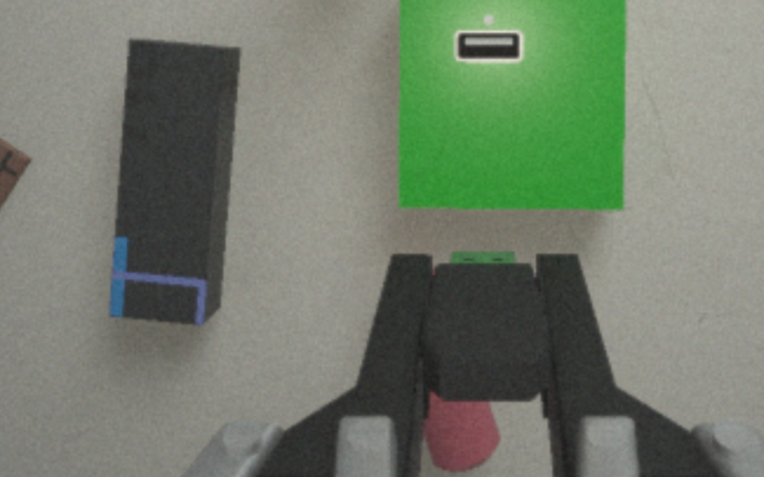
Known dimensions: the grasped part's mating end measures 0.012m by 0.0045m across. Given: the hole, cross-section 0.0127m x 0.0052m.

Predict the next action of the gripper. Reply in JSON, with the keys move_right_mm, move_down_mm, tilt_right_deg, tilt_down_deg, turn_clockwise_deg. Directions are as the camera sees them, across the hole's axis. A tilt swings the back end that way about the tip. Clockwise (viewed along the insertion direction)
{"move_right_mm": 1.2, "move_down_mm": -40.7, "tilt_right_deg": -1, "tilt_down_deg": -1, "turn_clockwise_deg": 1}
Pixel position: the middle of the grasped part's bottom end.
(482, 262)
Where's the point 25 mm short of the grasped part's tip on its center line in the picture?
(484, 309)
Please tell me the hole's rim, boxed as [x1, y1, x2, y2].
[457, 33, 519, 59]
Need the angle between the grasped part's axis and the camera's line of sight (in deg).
17
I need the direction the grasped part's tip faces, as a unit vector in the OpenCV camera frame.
[0.01, -0.06, 1.00]
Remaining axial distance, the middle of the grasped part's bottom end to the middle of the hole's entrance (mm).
Hard to tell from nearly end-on: roughly 6 to 24 mm. A look from the side would help.
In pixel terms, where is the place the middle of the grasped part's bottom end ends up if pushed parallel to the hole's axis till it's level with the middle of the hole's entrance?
(482, 242)
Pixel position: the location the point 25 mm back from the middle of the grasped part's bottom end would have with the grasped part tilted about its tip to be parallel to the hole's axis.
(482, 306)
